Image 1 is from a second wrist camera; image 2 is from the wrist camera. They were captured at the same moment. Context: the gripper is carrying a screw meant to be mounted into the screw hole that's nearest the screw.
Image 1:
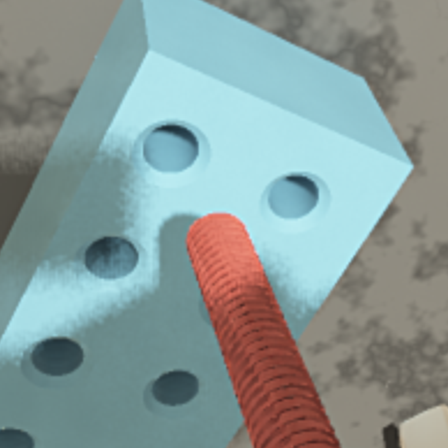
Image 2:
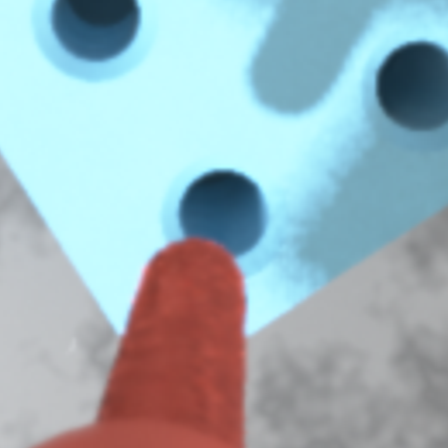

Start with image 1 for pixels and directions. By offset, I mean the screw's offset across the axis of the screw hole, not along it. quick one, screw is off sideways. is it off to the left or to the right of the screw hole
to the right
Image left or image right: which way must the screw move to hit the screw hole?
Image left
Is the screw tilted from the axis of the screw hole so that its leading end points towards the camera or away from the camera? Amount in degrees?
1 degree away
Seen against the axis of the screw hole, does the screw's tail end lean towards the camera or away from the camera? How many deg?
1 degree towards
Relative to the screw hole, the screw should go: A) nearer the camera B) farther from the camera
B
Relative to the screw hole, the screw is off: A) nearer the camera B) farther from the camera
A
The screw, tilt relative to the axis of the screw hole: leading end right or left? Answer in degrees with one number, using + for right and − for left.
-5
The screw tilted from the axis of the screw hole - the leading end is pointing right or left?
left
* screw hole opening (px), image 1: [171, 154]
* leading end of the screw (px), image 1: [216, 237]
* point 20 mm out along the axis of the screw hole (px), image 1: [180, 212]
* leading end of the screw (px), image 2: [193, 291]
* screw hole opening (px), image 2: [224, 218]
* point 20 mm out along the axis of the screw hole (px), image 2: [239, 268]
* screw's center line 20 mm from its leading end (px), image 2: [181, 363]
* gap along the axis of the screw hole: 30.3 mm
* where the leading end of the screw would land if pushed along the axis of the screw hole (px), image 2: [180, 210]
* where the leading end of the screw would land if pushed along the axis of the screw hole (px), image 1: [197, 145]
